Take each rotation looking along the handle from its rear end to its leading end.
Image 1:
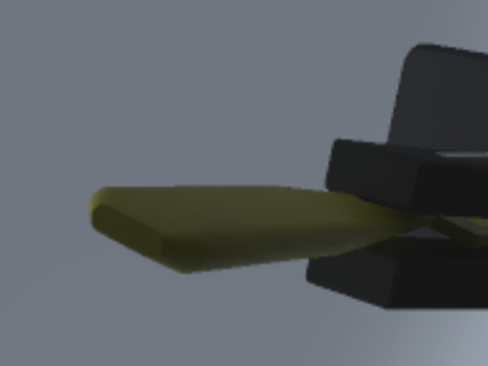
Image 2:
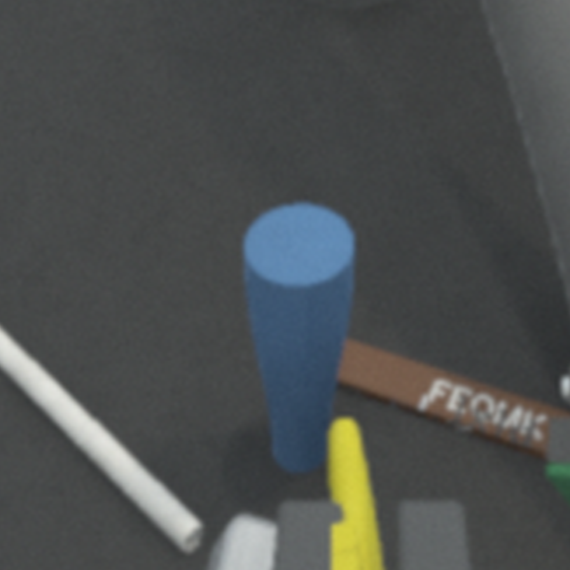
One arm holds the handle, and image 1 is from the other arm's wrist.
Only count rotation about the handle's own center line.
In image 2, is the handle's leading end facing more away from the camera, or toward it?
Away
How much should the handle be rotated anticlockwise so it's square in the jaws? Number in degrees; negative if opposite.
-13
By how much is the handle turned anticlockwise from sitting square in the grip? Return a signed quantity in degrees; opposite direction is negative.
13
